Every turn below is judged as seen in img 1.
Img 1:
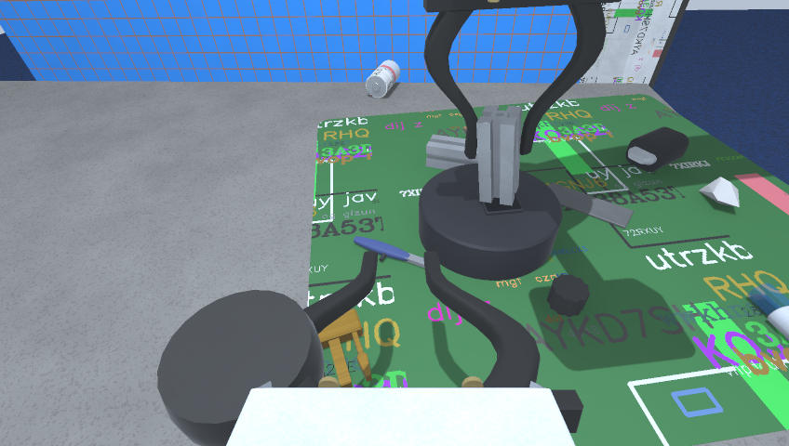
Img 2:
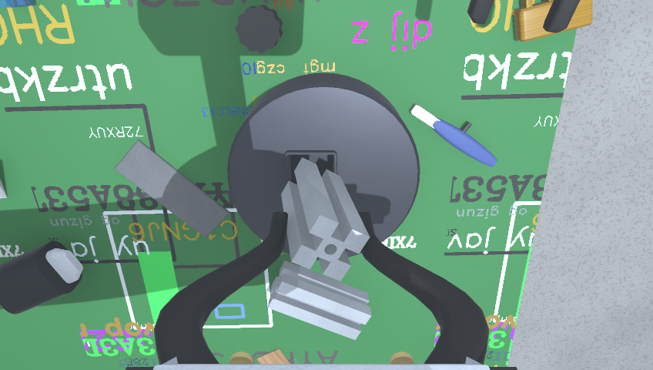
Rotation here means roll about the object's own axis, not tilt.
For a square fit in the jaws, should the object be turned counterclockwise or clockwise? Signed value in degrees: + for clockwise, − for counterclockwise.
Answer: -30
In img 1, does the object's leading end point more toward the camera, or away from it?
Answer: away
